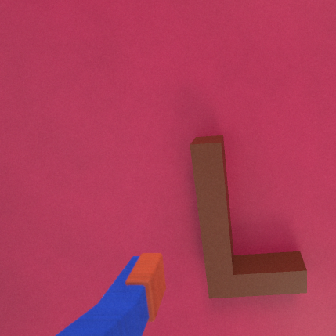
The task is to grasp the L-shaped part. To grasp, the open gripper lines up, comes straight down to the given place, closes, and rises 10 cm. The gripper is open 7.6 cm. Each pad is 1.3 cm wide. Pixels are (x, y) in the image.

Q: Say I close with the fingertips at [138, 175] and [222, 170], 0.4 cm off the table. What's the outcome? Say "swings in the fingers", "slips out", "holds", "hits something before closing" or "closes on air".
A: hits something before closing
